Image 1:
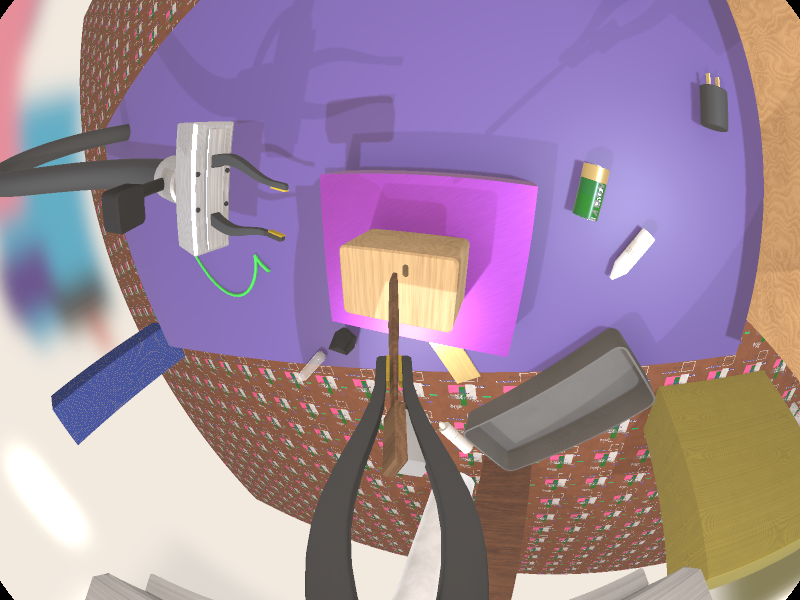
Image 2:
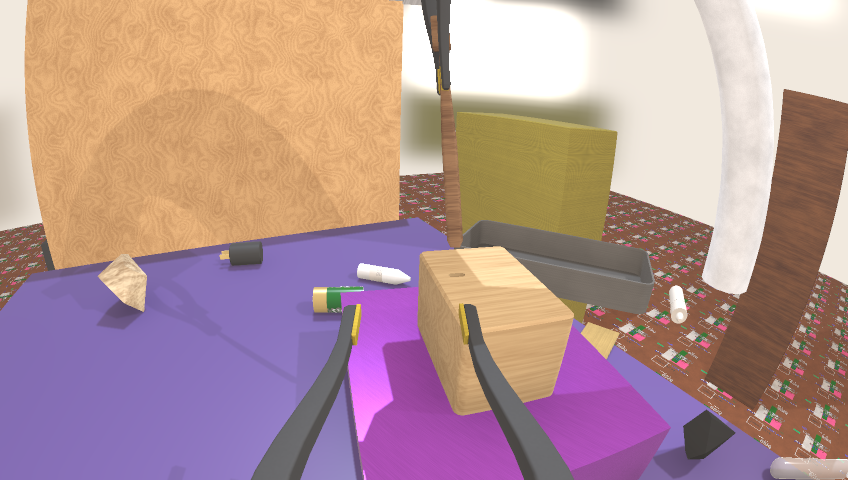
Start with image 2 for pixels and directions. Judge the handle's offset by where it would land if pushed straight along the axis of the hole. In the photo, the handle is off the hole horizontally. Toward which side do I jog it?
The right side
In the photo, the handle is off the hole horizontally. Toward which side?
The left side
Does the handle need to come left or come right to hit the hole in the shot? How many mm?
Right, 2.0 mm
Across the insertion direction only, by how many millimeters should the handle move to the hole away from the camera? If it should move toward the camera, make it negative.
+3.3 mm
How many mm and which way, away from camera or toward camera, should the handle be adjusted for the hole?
3.3 mm away from the camera.
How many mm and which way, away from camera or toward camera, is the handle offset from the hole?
3.3 mm toward the camera.
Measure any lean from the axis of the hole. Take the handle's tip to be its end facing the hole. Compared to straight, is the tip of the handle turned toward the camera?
Yes
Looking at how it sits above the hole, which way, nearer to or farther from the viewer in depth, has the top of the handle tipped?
Away from the viewer
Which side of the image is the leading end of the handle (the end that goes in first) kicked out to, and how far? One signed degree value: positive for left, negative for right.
-7°
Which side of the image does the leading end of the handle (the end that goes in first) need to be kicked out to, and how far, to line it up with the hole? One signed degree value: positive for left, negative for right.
7°
